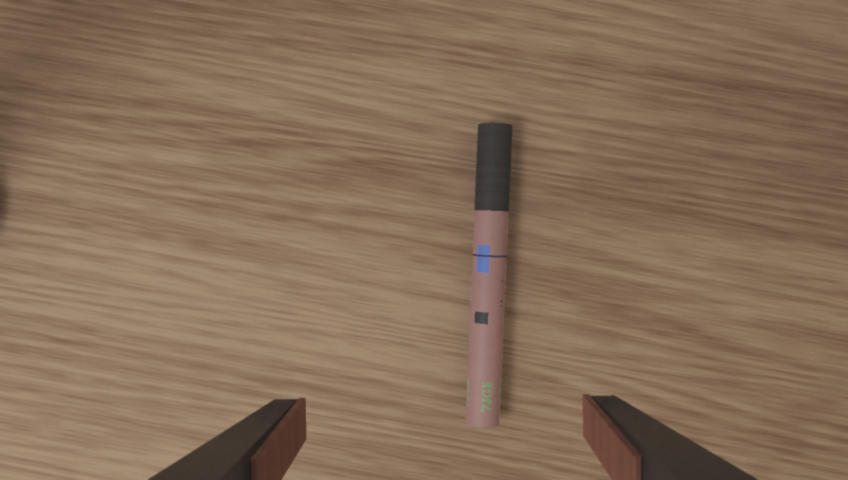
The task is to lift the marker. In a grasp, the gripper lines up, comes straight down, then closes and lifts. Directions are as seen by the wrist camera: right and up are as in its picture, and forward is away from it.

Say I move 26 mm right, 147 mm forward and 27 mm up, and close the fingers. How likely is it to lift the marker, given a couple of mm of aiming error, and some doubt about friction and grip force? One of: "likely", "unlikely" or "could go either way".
could go either way

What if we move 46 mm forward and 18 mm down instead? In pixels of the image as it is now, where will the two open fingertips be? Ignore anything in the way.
(332, 436) and (546, 433)

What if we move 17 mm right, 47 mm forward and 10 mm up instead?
(387, 344) and (600, 341)

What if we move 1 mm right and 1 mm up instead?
(308, 415) and (584, 412)

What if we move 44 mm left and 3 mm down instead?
(127, 432) and (401, 429)

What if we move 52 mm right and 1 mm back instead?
(521, 418) and (801, 415)

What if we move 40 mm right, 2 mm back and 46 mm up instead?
(470, 231) and (752, 226)

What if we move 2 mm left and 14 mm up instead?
(298, 362) and (573, 358)
